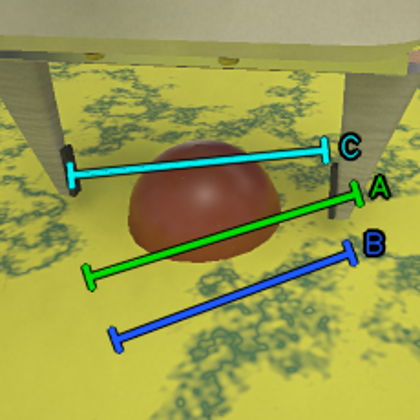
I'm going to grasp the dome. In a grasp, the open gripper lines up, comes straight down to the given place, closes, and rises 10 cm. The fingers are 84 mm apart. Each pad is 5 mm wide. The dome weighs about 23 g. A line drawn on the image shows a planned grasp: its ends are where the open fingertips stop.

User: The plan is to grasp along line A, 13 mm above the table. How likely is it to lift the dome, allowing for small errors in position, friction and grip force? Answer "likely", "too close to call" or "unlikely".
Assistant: unlikely
